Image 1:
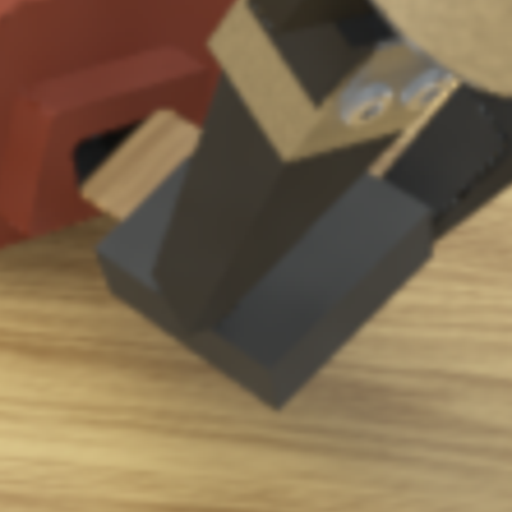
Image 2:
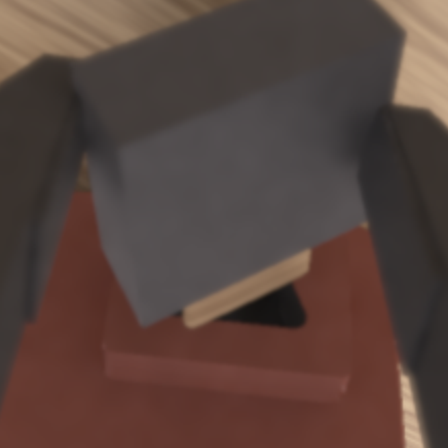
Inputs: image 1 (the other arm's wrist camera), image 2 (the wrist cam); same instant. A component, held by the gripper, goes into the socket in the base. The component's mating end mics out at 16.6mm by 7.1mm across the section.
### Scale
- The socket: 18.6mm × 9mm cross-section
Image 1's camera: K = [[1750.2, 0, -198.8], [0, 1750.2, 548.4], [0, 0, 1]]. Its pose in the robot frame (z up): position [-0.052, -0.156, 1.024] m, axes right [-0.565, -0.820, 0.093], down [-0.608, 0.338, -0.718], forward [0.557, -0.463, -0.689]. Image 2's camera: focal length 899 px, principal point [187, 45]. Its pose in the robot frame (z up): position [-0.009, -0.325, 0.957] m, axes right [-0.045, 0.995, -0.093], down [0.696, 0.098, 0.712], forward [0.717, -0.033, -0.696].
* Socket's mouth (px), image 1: [118, 153]
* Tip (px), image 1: [124, 163]
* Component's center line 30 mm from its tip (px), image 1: [294, 273]
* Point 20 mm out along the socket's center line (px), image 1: [220, 227]
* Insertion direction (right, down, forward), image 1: [-0.57, -0.61, 0.56]
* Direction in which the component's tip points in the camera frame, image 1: [-0.62, -0.59, 0.52]
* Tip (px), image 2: [236, 278]
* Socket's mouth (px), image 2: [231, 288]
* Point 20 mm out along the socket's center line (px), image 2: [246, 193]
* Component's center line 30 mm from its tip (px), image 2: [238, 116]
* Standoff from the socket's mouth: 1.8 mm
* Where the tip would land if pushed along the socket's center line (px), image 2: [234, 285]
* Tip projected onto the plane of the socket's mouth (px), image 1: [116, 156]
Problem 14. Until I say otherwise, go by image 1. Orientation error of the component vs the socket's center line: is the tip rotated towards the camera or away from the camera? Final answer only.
Towards
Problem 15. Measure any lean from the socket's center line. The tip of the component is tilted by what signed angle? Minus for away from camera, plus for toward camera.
+4°
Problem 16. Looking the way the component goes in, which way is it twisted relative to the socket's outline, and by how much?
Counterclockwise, 32°
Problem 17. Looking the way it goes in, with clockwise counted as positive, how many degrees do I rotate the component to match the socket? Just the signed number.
+32
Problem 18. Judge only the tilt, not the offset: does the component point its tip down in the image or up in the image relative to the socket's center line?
Down
